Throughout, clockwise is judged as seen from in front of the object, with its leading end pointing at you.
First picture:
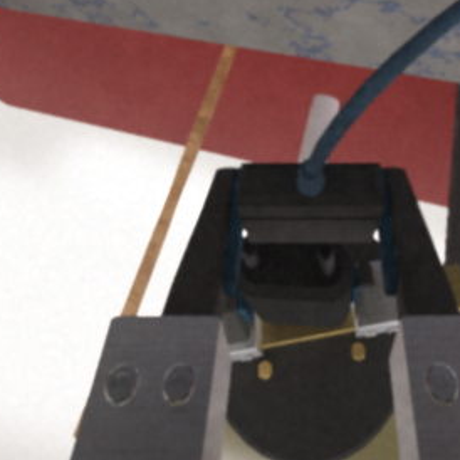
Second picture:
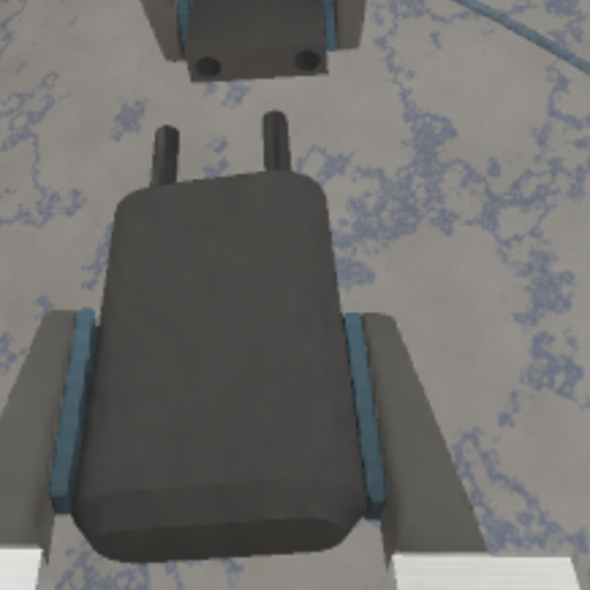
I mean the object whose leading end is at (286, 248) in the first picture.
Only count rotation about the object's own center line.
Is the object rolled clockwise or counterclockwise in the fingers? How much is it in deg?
Clockwise, 12°
